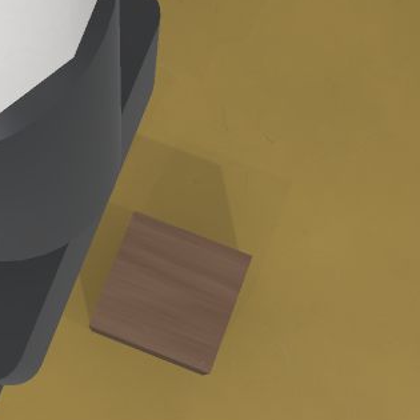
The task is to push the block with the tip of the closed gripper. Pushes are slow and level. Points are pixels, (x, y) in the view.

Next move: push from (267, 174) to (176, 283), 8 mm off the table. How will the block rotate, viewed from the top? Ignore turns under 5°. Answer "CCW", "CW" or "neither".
neither
